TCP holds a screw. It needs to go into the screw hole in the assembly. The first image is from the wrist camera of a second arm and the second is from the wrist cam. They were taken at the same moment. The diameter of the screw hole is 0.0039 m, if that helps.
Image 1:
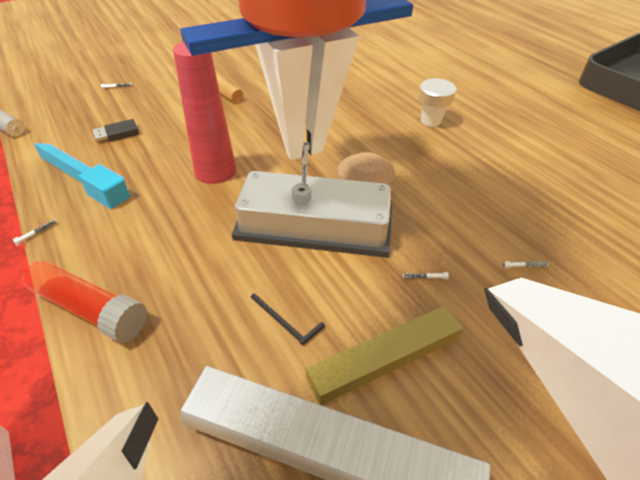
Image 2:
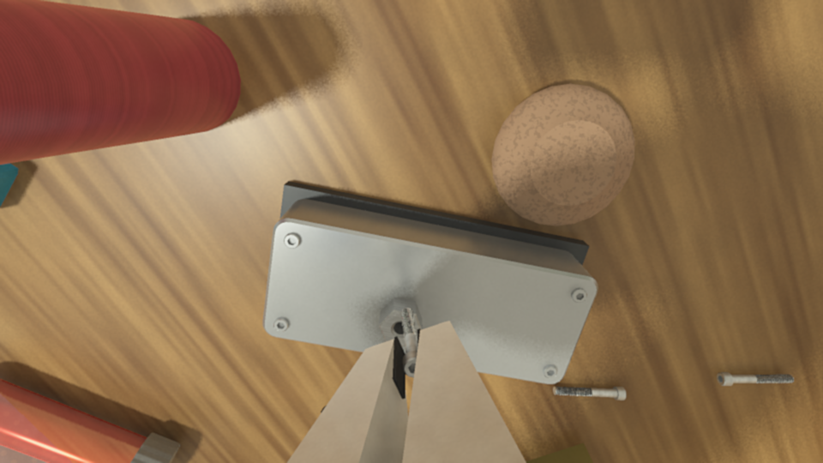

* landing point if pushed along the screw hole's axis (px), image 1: (304, 182)
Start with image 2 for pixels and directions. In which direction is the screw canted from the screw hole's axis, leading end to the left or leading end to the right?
left
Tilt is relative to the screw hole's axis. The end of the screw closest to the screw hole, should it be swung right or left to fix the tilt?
It should be swung right.
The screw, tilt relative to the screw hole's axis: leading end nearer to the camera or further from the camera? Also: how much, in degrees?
further, 4 degrees
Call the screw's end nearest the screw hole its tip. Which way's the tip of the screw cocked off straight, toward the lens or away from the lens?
Away
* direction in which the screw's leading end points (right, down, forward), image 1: [-0.05, 0.74, 0.67]
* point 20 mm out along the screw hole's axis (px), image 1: (300, 160)
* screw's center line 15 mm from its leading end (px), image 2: (411, 342)
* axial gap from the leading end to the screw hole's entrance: 0.3 mm
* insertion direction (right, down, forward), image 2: [-0.01, -0.34, 0.94]
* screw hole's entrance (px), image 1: (301, 188)
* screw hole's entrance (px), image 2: (400, 329)
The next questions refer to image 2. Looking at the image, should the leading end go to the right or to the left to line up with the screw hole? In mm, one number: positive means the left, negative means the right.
1.6
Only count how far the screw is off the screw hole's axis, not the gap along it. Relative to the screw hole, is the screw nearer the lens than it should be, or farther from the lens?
Nearer
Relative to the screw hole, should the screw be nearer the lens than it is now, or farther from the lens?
Farther
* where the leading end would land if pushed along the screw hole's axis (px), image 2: (407, 312)
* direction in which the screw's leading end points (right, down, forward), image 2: [-0.07, -0.27, 0.96]
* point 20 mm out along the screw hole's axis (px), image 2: (399, 379)
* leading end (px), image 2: (407, 312)
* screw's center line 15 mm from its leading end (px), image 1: (305, 160)
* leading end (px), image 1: (303, 182)
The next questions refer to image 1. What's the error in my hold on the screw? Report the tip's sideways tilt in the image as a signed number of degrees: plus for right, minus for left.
-3°
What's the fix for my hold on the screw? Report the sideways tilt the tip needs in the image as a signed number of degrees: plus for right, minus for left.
3°
